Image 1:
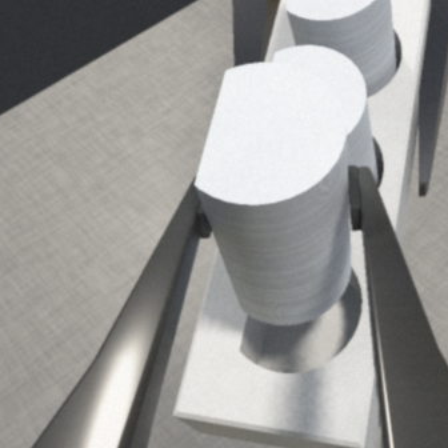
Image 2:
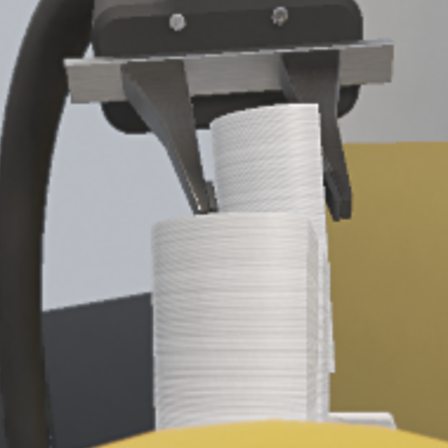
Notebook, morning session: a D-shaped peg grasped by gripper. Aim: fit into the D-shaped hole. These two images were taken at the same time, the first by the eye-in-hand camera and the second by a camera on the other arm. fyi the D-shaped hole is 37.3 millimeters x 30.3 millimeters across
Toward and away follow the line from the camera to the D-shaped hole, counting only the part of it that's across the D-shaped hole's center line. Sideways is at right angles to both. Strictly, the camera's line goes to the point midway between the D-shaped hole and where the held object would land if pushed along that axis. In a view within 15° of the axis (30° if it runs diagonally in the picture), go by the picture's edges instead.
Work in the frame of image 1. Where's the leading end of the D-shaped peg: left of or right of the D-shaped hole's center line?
Right

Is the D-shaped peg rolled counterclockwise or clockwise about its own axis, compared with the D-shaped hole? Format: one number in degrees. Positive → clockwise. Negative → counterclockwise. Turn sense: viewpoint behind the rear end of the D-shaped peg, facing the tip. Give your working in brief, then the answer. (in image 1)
Across its tip, its midline runs from (238, 258) to (337, 269)
Matched to the D-shaped hole, that would run from (238, 256) to (336, 271)
So it's rolled about 2° counterclockwise
Answer: -2

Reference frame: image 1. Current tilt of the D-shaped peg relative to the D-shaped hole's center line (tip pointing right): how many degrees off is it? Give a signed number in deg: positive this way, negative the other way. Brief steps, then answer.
Tip at (287, 264)
50 mm back along its center line: (264, 154)
If it were straight, that would be at (243, 170)
The difference has a component of 26.2 px right
At about 5.08 px/mm, that's 26.2 / 5.08 = 5.2 mm
Its rear end leans asin(5.2 / 50) = 6° that way, so its tip points left
Answer: -6

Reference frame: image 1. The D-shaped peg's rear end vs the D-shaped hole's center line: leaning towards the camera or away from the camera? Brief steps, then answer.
If it were straight, the D-shaped peg would be seen about 24° from end-on
It's seen about 26° from end-on
Its rear end leans 26 - 24 = 2° away from the camera, so its tip points towards the camera
Answer: Away

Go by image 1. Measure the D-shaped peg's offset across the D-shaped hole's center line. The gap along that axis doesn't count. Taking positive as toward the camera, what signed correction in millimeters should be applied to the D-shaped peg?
+4.9 mm

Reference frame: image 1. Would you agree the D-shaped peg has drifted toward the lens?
No
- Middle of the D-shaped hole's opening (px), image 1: (292, 303)
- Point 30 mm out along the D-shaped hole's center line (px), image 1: (271, 261)
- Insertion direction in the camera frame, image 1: [0.15, 0.47, 0.87]
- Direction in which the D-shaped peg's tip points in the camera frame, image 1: [0.06, 0.53, 0.84]
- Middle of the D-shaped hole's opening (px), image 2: (297, 420)
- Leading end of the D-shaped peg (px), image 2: (297, 369)
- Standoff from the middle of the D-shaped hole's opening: 13.3 mm
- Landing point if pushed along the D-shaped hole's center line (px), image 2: (296, 422)
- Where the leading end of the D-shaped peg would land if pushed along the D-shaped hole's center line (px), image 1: (295, 282)
